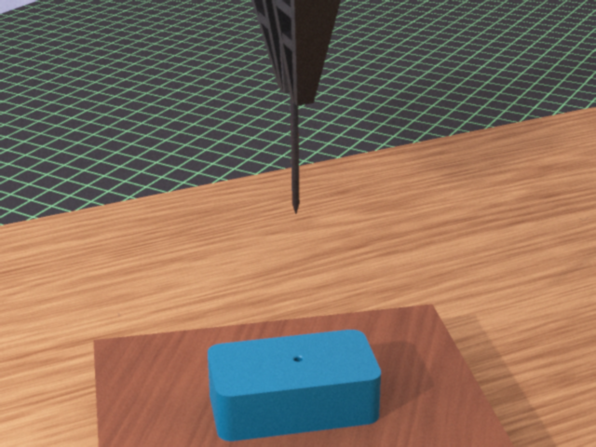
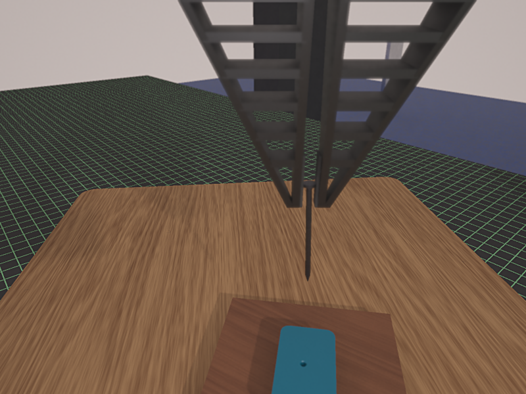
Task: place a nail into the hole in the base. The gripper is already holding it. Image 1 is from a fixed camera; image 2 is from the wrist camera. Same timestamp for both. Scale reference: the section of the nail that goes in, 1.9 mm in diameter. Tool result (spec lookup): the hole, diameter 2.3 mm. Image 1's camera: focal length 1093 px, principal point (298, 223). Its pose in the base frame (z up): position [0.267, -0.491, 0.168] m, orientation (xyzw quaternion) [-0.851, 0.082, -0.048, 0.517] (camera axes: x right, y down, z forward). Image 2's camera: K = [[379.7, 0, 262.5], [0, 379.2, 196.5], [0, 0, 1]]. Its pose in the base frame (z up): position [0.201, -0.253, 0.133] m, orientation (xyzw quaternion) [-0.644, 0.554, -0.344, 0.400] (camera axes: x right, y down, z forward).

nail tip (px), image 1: (295, 214)
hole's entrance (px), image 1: (298, 358)
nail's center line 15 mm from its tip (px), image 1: (295, 158)
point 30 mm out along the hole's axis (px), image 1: (297, 260)
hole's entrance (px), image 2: (303, 363)
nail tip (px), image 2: (307, 281)
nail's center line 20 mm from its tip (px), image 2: (308, 233)
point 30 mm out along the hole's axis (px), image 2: (307, 308)
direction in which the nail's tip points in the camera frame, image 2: [0.04, 0.90, 0.44]
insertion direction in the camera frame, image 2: [0.00, 0.90, 0.44]
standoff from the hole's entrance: 43 mm
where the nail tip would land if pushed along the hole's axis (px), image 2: (302, 364)
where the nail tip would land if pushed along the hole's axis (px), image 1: (296, 357)
